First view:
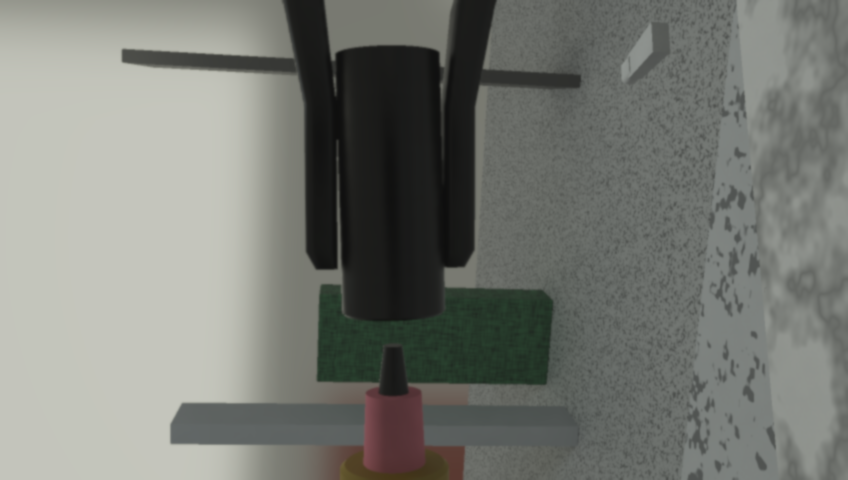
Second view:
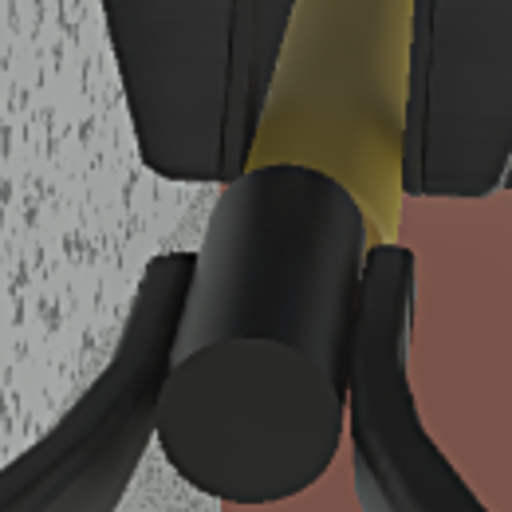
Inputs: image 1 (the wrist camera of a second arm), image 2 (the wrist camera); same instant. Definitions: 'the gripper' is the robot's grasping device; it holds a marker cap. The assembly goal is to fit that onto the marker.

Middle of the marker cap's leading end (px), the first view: (394, 313)
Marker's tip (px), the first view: (393, 345)
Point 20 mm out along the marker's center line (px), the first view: (391, 189)
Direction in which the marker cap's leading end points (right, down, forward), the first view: [0.02, 1.00, 0.07]
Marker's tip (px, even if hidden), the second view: (290, 341)
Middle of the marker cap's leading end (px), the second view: (287, 235)
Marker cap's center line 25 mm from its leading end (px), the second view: (255, 392)
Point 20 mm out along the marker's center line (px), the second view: (263, 468)
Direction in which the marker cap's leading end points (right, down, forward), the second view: [-0.05, -0.32, 0.94]
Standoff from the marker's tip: 6.0 mm
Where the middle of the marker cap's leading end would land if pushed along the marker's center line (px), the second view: (294, 203)
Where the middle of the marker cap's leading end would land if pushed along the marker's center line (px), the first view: (394, 365)
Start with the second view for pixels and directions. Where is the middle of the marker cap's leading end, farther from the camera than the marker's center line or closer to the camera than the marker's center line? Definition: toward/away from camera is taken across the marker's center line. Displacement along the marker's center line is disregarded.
Closer
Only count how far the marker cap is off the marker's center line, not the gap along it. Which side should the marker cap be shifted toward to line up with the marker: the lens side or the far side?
the far side
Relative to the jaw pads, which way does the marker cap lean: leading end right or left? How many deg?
Left, 1°
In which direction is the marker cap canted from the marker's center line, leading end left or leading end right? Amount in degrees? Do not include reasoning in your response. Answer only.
Left, 1°
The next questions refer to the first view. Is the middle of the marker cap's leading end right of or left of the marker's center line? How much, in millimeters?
Right, 0.2 mm
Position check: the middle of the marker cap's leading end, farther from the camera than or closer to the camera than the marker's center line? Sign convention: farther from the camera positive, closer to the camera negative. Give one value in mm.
-11.5
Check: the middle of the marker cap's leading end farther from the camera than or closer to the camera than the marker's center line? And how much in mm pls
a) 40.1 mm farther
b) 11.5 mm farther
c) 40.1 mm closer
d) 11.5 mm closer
d
